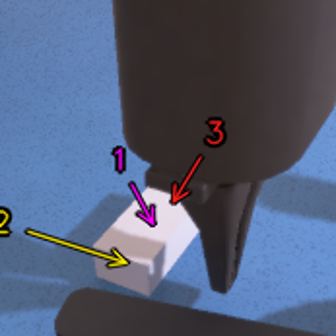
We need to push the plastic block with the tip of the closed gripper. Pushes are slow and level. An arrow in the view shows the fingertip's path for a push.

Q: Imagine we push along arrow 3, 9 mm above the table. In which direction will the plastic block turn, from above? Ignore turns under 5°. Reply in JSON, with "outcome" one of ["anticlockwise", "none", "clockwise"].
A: {"outcome": "none"}

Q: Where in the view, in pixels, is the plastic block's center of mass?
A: [155, 230]

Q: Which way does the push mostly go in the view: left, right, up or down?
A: down
